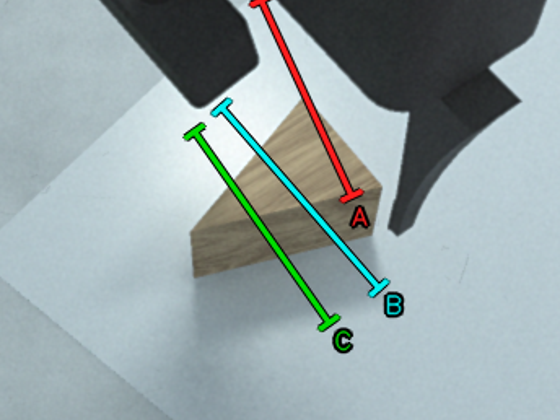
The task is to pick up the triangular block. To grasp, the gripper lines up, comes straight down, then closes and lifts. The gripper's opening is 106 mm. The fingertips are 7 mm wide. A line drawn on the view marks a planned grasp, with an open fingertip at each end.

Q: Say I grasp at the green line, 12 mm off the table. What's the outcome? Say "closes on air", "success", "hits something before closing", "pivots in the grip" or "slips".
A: success
